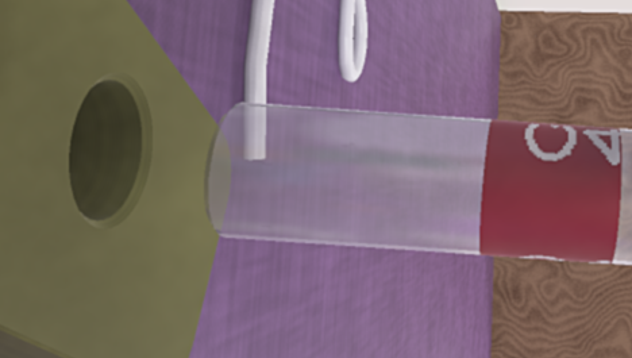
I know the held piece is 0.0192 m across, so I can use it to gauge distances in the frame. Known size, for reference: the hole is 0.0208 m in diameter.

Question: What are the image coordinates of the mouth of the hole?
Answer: (114, 149)

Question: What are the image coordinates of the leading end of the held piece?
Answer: (229, 168)

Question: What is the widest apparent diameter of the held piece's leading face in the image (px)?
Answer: 122 px

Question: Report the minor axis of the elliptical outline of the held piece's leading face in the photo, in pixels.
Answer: 44 px

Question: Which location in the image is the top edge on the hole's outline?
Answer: (121, 80)

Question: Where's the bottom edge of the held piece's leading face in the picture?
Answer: (221, 229)

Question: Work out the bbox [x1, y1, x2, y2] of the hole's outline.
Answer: [74, 80, 149, 220]

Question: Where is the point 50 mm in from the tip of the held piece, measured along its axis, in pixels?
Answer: (576, 192)

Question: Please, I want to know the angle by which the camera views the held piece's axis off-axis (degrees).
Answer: 70°

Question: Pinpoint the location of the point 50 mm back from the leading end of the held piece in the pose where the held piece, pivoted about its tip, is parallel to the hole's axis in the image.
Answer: (577, 174)

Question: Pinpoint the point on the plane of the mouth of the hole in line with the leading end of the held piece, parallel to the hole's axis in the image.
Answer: (96, 166)

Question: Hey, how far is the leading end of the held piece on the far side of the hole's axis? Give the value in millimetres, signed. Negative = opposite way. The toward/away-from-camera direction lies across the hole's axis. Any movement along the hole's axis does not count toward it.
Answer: -4.5

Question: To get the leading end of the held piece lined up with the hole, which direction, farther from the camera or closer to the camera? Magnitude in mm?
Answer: farther, 4.5 mm

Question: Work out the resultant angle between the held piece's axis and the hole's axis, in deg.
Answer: 3°
